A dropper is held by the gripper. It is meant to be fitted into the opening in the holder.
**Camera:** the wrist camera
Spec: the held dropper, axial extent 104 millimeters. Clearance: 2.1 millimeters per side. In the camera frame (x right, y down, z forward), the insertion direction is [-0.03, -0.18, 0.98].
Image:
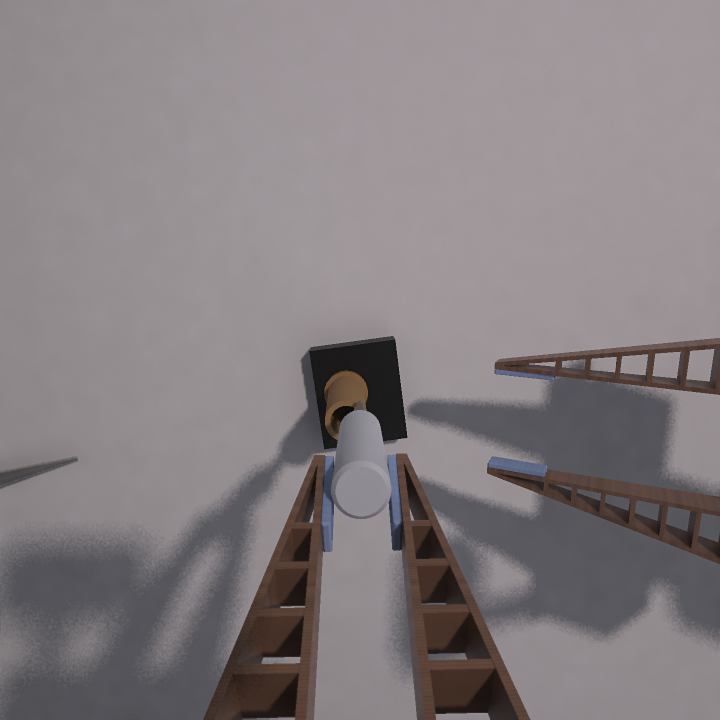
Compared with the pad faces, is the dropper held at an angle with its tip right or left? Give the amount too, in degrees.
0°
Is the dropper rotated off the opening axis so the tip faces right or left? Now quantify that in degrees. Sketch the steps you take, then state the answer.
Tip at (359, 402)
50 mm back along its center line: (360, 431)
If it were straight, that would be at (363, 443)
The difference has a component of 3.0 px left
At about 3.29 px/mm, that's 3.0 / 3.29 = 0.9 mm
Its back end leans asin(0.9 / 50) = 1° that way, so its tip points right
Final answer: right, 1°
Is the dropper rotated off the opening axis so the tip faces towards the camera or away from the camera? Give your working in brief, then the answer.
If it were straight, the dropper would be seen about 14° from end-on
It's seen about 10° from end-on
Its back end leans 14 - 10 = 4° towards the camera, so its tip points away from the camera
Final answer: away
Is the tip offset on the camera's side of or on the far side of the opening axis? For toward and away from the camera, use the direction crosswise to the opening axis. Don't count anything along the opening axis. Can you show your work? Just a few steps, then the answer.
Tip at (359, 402), opening at (346, 421)
Gap along the axis ≈ 3.6 mm
Pushed straight in, it lands at (359, 400)
Its miss has a component of 20.2 px towards the camera
Scale that way ≈ 2.43 px/mm
Offset = 20.2 / 2.43 = 8.3 mm
Final answer: camera's side
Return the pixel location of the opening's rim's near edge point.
(345, 405)
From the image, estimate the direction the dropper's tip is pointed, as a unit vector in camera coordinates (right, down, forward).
[-0.01, -0.11, 0.99]
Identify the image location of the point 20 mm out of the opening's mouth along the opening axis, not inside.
(346, 436)
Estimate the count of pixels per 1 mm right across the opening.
2.5
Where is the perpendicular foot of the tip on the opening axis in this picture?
(346, 423)
